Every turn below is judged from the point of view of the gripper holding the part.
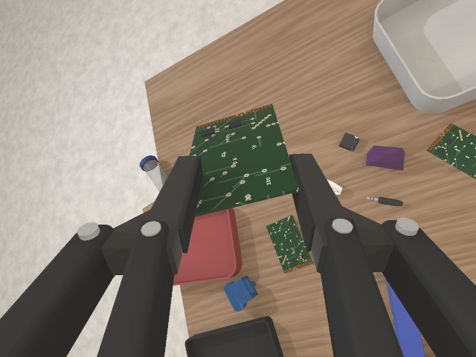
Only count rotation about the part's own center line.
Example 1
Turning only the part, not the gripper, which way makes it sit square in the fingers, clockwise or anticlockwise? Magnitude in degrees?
15.8° clockwise

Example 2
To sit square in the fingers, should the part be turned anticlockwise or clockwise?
clockwise
